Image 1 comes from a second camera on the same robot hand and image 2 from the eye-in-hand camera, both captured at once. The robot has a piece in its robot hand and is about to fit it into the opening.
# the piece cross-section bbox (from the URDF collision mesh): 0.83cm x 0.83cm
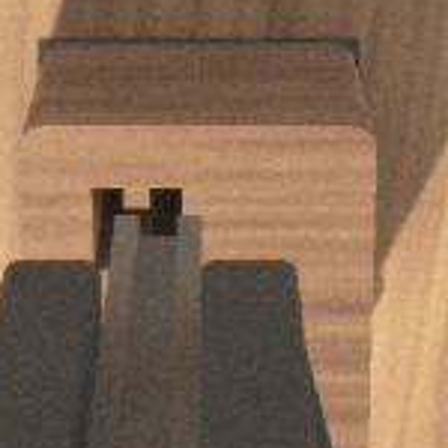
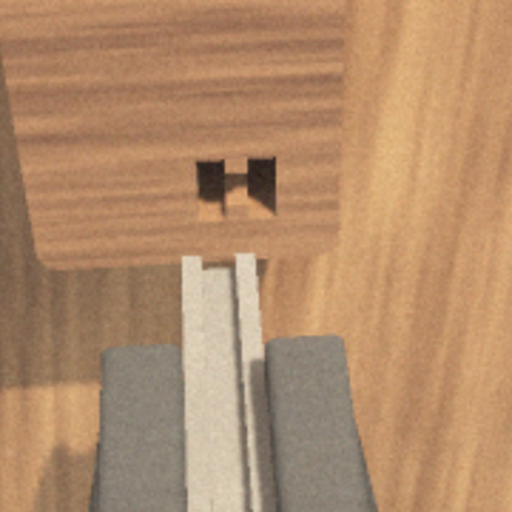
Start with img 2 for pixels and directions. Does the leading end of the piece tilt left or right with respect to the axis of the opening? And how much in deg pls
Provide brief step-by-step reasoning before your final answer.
Leading end at (219, 279)
30 mm back along its center line: (230, 487)
If it were straight, that would be at (231, 492)
The difference has a component of 0.2 px left
At about 10.07 px/mm, that's 0.2 / 10.07 = 0.0 mm
Its tail end leans asin(0.0 / 30) = 0° that way
Answer: 0 degrees
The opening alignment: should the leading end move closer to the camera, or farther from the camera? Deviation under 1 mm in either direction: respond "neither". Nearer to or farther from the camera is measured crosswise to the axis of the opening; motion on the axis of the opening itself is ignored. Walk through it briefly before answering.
Img 2: leading end at (219, 279), opening at (236, 189)
Img 1: leading end at (158, 251), opening at (137, 229)
Let g be the gap along the axis, d the offset away from img 2's camera, and s the offset to the right in img 2
s ≈ -2.7 mm
In img 2 it looks 10.2 mm out along the axis: 0.66 g + 0.75 d + 0.01 s = 10.2
In img 1 it looks 1.9 mm out along the axis: 0.47 g - 0.88 d + 0.1 s = 1.9
Solving: g = 11.4 mm, d = 3.6 mm
Answer: Closer
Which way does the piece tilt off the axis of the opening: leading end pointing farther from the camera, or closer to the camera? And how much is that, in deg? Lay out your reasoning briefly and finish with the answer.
If it were straight, the piece would be seen about 45° from end-on
It's seen about 43° from end-on
Its tail end leans 45 - 43 = 2° closer to the camera, so its leading end points farther from the camera
Answer: Farther, 2 degrees
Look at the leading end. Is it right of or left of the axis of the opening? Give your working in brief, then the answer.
Leading end at (219, 279), opening at (236, 189)
Gap along the axis ≈ 11.4 mm
Pushed straight in, it lands at (215, 213)
Its miss has a component of 22.5 px left
Scale that way ≈ 8.31 px/mm
Offset = 22.5 / 8.31 = 2.7 mm
Answer: Left
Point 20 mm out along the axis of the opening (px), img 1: (127, 335)
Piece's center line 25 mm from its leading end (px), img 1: (148, 414)
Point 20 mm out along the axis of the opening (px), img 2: (245, 310)
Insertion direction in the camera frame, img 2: [-0.06, -0.68, 0.73]
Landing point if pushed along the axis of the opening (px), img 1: (162, 197)
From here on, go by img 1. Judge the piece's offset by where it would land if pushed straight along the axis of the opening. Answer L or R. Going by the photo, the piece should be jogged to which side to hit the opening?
L
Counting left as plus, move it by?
2.3 mm
